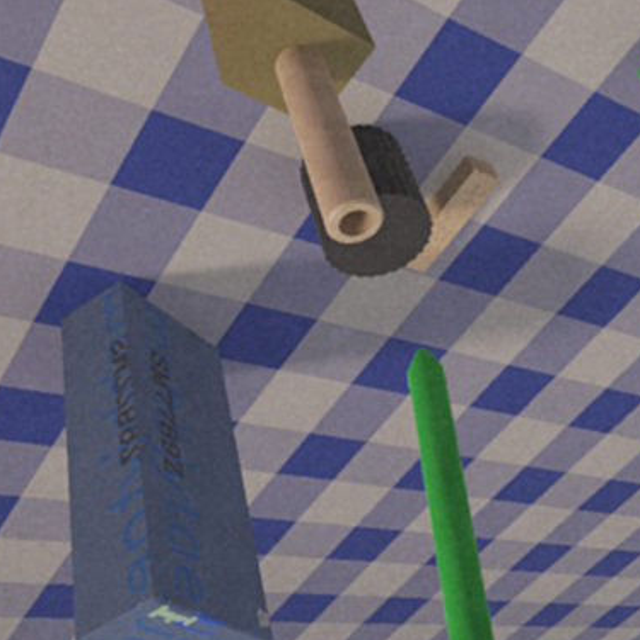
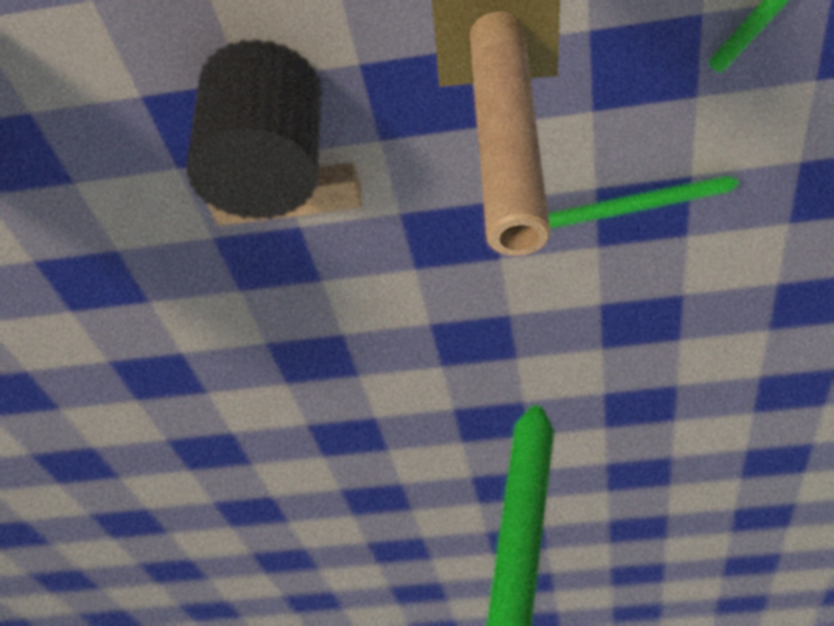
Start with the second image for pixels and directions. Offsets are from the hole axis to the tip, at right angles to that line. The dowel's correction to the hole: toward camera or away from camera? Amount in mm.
Toward camera, 3.2 mm.
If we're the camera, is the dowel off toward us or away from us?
away from us
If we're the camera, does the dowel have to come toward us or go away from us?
toward us
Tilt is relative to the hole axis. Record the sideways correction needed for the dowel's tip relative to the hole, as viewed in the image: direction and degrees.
Left, 12°
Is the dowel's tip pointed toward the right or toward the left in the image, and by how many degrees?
Toward the right, 12°
